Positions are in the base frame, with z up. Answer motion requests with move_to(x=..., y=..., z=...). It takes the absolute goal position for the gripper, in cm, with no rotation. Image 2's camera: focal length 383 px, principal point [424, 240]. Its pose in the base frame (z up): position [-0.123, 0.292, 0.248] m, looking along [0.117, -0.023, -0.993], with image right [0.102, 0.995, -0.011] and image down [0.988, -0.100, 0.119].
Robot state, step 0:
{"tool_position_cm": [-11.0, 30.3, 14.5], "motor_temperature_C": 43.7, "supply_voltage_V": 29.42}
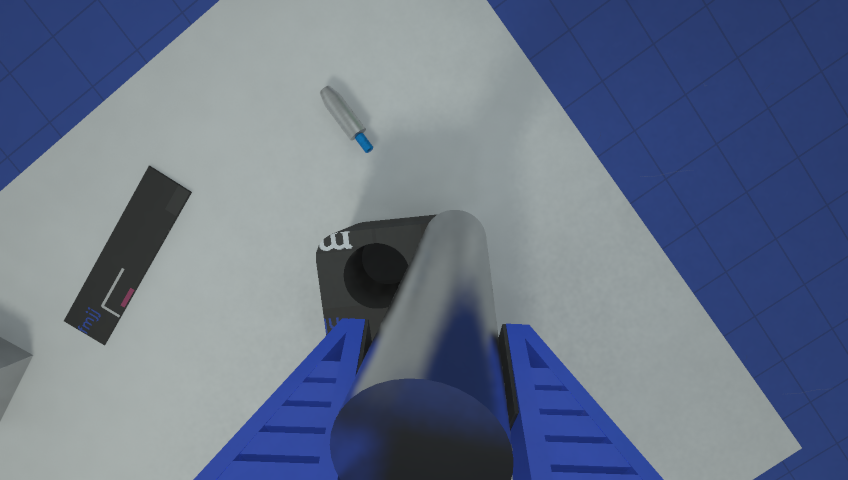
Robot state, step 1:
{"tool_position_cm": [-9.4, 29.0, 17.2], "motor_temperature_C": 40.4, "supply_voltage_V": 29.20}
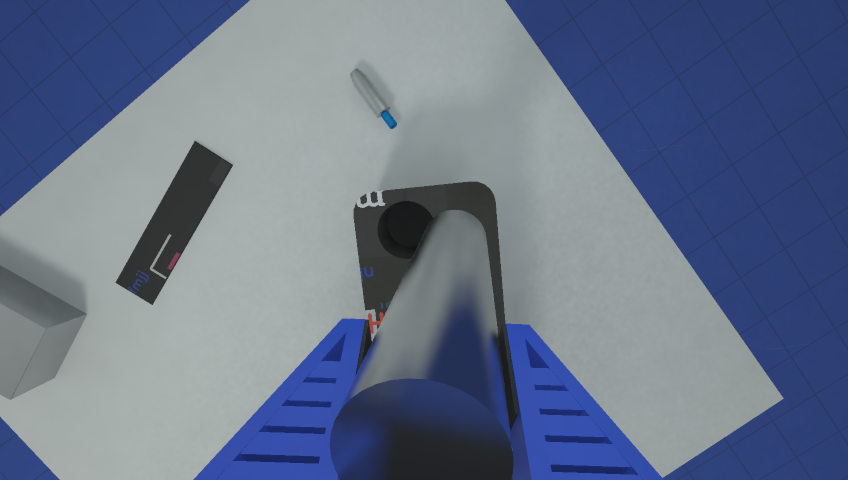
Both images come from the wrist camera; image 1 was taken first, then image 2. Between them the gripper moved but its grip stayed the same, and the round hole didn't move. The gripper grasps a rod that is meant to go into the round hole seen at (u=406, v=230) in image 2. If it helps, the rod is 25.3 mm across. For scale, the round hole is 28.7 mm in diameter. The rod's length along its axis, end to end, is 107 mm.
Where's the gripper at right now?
[-9.4, 29.0, 17.2]
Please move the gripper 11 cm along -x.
move_to(x=-20.4, y=29.0, z=17.2)
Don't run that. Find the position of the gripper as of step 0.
[-11.0, 30.3, 14.5]
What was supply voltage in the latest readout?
29.20 V
